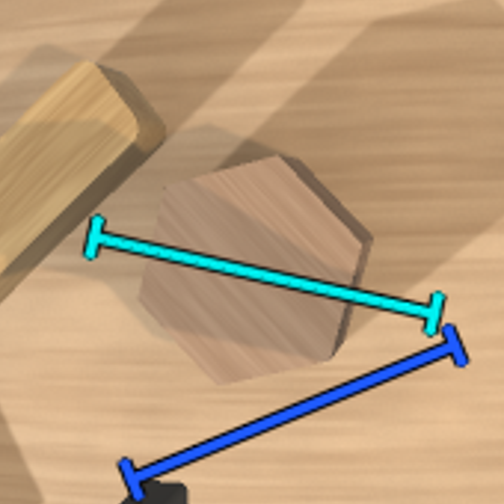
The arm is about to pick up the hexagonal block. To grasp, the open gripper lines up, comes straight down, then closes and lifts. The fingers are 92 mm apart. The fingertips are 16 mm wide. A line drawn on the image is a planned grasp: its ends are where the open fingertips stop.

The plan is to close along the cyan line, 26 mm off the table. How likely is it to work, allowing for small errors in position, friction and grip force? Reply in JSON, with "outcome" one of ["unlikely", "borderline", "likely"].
{"outcome": "likely"}
